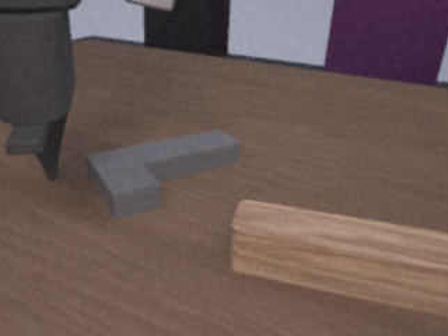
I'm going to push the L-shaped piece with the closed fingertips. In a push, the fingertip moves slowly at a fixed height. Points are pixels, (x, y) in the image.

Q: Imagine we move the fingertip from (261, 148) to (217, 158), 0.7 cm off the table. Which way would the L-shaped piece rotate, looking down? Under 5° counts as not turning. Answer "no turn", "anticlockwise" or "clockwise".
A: no turn
